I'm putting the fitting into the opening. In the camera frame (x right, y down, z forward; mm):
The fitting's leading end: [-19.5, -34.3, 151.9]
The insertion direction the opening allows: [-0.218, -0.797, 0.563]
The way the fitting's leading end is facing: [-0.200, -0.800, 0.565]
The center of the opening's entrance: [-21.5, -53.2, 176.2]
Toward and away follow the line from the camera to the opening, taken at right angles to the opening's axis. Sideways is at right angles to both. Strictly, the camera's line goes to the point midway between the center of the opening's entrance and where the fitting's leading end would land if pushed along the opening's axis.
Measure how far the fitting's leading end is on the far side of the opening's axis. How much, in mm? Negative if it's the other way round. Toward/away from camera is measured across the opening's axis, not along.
-9.3
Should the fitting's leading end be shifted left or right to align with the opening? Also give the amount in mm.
right, 3.8 mm
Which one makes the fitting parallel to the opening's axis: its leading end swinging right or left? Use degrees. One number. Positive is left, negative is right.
1
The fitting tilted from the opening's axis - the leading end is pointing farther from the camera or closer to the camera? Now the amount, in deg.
0 degrees
